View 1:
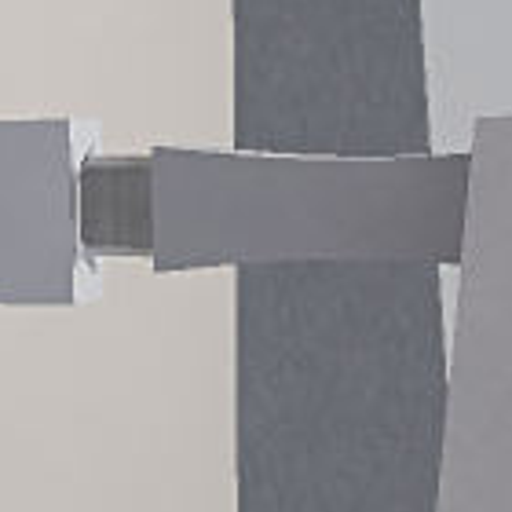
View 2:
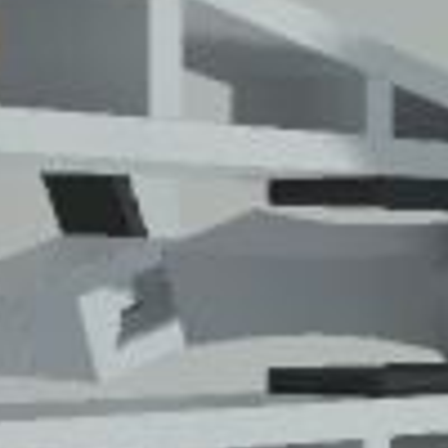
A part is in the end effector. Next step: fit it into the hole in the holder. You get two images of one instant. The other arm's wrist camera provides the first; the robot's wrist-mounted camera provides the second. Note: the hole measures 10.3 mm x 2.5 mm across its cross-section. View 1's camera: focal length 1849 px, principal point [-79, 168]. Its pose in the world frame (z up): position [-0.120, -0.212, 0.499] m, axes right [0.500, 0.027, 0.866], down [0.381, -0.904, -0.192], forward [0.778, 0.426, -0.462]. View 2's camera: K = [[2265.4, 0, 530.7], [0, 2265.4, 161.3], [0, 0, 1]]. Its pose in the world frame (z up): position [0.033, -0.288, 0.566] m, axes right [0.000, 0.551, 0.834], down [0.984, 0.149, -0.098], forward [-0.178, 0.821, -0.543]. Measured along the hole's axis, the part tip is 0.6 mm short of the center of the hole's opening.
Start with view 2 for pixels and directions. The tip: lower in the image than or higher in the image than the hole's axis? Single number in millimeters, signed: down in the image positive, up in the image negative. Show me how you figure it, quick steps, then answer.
Tip at [163, 275], hole at [162, 308]
Gap along the axis ≈ 0.6 mm
Pushed straight in, it lands at [158, 275]
Its miss has a component of 32.5 px up in the image
Scale that way ≈ 12.06 px/mm
Offset = 32.5 / 12.06 = 2.7 mm
Final answer: -2.7

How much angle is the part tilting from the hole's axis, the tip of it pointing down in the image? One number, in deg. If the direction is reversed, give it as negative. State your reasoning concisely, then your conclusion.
Tip at [163, 275]
30 mm back along its center line: [415, 280]
If it were straight, that would be at [416, 281]
The difference has a component of 0.5 px up in the image
At about 13.55 px/mm, that's 0.5 / 13.55 = 0.0 mm
Its rear end leans asin(0.0 / 30) = 0° that way
Final answer: 0

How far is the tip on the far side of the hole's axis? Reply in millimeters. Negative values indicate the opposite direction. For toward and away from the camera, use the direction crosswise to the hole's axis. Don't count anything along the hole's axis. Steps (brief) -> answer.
View 2: tip at [163, 275], hole at [162, 308]
View 1: tip at [82, 206], hole at [87, 210]
Let g be the gap along the axis, d the offset away from view 2's camera, and s the offset downward in view 2
s ≈ -2.7 mm
In view 2 it looks -0.1 mm out along the axis: 0.62 g + 0.79 d + 0.01 s = -0.1
In view 1 it looks -0.4 mm out along the axis: 0.93 g + 0.11 d + 0.34 s = -0.4
Solving: g = 0.6 mm, d = -0.6 mm
Final answer: -0.6
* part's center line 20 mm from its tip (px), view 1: [319, 206]
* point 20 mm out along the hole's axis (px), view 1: [320, 210]
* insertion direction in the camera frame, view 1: [-0.90, 0.01, 0.44]
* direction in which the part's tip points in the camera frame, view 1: [-0.90, 0.01, 0.44]
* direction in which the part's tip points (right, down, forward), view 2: [-0.73, 0.02, 0.68]
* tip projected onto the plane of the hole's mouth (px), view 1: [76, 206]

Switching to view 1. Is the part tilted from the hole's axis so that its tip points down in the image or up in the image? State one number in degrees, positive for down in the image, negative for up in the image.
0

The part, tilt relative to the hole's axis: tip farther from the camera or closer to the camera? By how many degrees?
0 degrees
